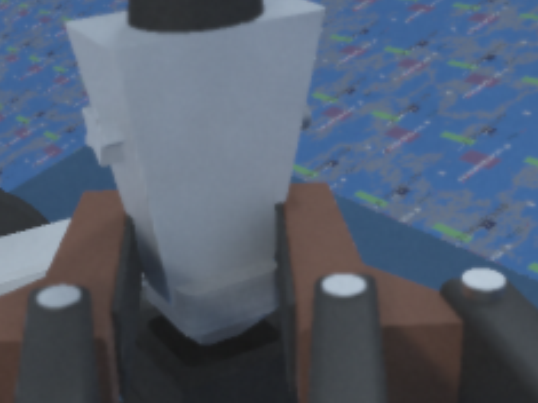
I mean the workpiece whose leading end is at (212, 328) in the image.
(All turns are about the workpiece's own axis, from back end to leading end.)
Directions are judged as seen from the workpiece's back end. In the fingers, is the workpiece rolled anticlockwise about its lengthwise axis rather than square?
Yes
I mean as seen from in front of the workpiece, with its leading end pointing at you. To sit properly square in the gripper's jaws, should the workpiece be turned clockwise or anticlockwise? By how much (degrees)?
Anticlockwise, 29 degrees
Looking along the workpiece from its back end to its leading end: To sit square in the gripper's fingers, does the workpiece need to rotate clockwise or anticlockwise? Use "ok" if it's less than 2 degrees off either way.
Clockwise
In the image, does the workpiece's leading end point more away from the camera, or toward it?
Away
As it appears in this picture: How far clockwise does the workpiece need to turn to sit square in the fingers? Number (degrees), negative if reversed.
29
